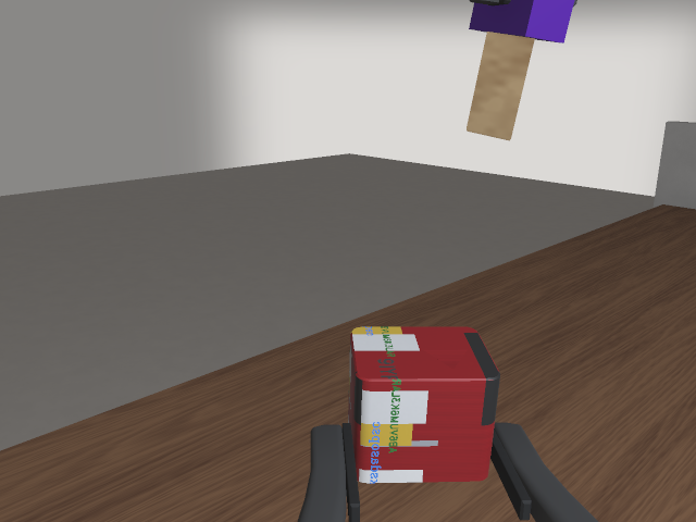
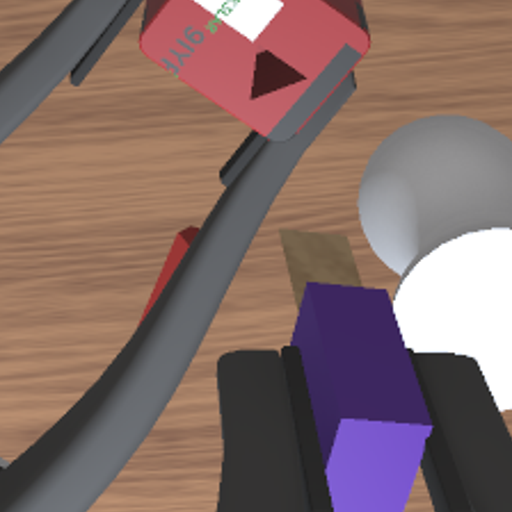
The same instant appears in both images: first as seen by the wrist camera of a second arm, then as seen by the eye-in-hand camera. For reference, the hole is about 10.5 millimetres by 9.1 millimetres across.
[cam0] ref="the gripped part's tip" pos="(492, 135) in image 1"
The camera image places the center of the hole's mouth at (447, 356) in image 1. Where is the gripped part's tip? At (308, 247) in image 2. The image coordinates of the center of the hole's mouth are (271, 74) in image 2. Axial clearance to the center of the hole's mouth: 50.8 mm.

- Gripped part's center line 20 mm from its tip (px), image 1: (515, 31)
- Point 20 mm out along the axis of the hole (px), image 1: (455, 275)
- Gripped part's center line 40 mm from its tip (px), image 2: (363, 460)
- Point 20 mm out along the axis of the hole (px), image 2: (274, 125)
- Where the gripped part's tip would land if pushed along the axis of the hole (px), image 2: (293, 92)
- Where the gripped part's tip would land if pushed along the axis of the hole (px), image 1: (469, 357)
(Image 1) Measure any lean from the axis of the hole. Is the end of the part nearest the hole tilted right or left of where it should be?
left
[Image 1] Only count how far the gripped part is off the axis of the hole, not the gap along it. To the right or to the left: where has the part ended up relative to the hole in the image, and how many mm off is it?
To the right, 5 mm
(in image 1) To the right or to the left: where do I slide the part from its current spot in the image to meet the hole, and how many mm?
To the left, 5 mm
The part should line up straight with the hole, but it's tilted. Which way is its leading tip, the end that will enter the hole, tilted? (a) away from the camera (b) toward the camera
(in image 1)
b
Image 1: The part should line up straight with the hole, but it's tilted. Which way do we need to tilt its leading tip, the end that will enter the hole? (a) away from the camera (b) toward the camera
a
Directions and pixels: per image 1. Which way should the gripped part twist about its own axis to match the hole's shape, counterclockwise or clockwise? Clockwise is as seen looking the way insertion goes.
Clockwise
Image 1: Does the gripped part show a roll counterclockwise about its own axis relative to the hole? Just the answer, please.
Yes
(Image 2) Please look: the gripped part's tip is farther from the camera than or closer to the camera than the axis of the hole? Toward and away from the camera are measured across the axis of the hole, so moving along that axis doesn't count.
Farther
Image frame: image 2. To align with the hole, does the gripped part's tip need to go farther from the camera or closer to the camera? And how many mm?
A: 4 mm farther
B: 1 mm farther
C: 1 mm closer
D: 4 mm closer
D
